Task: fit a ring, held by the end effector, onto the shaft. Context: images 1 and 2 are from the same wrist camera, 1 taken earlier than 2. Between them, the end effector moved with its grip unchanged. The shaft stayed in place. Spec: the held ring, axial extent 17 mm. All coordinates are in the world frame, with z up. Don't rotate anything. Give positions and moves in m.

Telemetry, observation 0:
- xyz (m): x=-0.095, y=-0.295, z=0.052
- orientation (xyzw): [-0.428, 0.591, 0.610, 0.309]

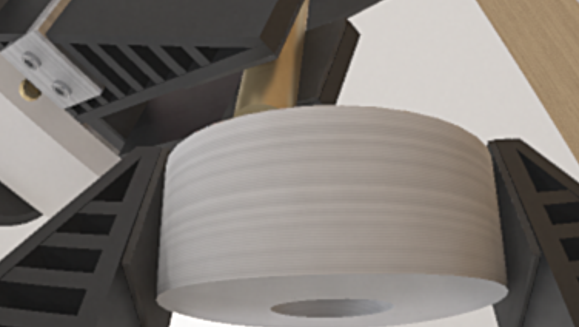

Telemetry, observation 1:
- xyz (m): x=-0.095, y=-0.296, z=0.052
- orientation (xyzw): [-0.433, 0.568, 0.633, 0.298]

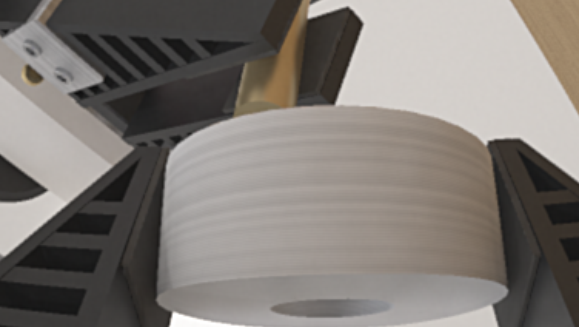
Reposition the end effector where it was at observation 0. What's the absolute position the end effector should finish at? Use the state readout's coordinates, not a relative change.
x=-0.095, y=-0.295, z=0.052
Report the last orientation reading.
[-0.433, 0.568, 0.633, 0.298]
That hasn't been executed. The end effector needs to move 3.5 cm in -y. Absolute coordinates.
x=-0.095, y=-0.331, z=0.052
